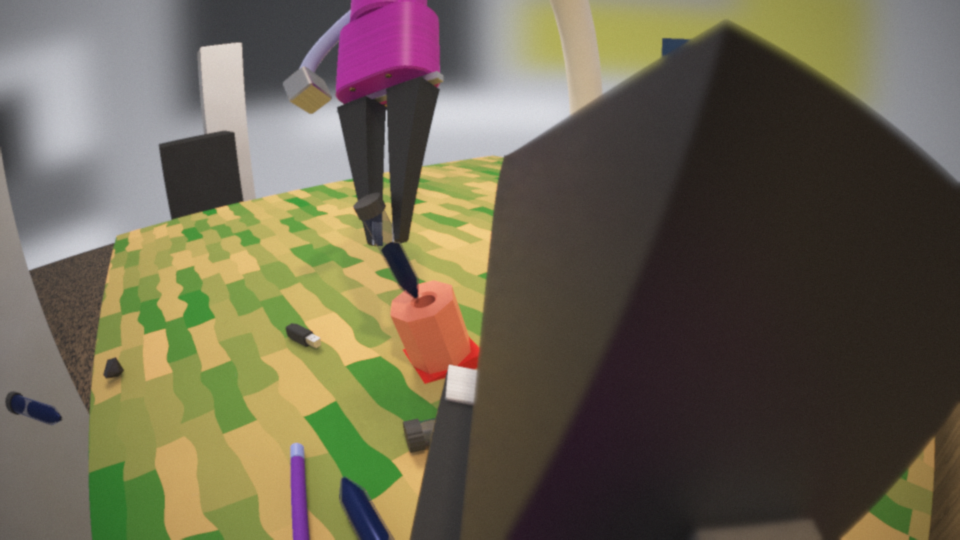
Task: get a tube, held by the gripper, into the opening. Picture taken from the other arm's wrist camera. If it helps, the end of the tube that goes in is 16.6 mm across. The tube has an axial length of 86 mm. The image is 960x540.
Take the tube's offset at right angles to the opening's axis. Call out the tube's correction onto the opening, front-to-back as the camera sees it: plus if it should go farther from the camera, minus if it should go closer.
-6.0 mm
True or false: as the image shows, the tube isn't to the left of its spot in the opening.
False
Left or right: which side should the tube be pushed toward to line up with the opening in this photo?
right
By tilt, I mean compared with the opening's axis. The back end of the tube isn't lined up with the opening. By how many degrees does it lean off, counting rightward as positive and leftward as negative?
-6°
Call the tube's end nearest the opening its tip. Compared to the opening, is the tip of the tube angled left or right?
Right.
